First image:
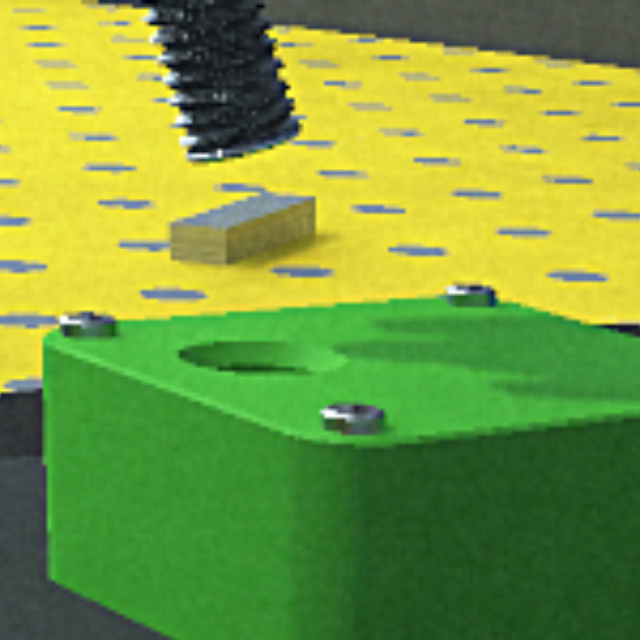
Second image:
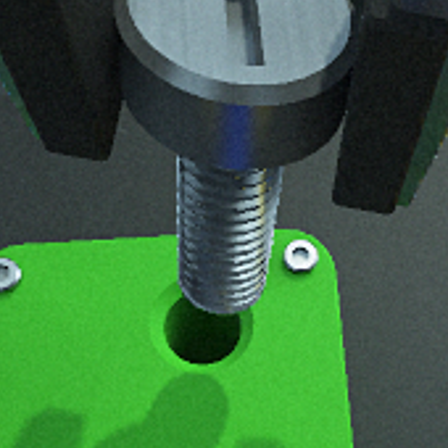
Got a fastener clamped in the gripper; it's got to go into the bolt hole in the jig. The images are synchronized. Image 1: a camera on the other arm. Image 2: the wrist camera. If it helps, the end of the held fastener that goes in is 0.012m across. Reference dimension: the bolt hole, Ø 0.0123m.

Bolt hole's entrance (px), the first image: [262, 357]
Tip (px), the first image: [245, 147]
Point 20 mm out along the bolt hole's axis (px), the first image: [262, 144]
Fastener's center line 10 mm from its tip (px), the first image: [214, 41]
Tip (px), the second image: [222, 280]
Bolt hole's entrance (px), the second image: [201, 323]
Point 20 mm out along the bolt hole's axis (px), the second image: [186, 273]
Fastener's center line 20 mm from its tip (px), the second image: [229, 174]
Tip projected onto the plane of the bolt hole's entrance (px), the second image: [231, 327]
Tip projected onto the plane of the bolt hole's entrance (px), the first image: [246, 347]
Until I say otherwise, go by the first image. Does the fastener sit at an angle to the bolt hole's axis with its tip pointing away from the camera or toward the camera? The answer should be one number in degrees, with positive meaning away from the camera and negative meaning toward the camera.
1.3
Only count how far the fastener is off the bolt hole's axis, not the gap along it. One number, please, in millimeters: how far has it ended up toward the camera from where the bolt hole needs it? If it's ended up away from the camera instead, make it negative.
-4.4 mm
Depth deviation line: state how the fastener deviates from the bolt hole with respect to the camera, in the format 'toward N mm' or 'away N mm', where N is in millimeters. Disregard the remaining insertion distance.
away 4.4 mm
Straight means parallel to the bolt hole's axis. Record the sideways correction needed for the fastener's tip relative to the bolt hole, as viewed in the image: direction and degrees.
Left, 16.3°
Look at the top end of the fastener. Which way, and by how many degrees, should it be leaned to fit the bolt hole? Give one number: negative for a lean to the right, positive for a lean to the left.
-16.3°
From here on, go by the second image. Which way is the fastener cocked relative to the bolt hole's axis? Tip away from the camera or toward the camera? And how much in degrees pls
13.2° toward
